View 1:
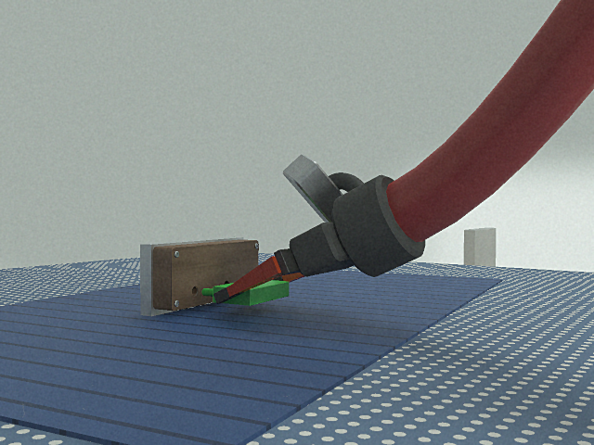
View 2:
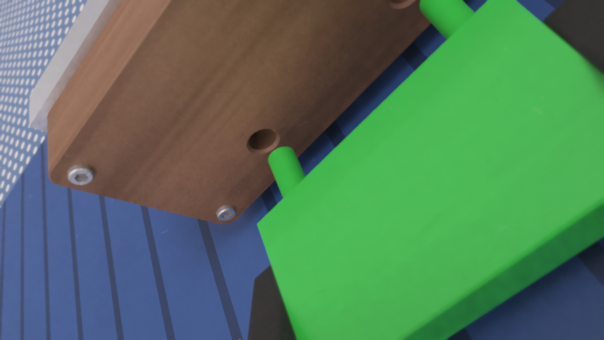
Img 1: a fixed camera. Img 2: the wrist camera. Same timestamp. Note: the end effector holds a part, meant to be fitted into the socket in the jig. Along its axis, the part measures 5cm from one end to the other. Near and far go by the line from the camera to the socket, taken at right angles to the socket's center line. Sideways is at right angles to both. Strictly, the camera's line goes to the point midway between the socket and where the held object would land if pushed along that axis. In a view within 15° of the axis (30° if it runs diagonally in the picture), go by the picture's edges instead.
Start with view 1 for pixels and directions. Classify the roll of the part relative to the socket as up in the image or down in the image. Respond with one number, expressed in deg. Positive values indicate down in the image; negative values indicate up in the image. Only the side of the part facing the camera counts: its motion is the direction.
0.0
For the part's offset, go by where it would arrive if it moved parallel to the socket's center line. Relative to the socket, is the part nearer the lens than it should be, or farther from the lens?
Farther
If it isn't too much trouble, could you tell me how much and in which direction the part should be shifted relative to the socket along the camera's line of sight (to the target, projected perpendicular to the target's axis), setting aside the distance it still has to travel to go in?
3 mm toward the camera
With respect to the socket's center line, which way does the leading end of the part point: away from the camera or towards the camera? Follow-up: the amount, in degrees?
away, 0.2 degrees
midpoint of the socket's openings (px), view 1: x=211, y=288
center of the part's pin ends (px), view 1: x=219, y=288
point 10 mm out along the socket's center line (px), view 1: x=221, y=288
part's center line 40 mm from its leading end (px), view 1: x=260, y=292
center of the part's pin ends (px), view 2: x=350, y=83
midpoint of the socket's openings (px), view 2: x=328, y=72
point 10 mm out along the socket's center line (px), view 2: x=346, y=101
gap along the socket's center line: 0.7 cm
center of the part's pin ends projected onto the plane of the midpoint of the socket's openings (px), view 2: x=337, y=64
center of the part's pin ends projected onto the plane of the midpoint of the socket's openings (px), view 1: x=213, y=288
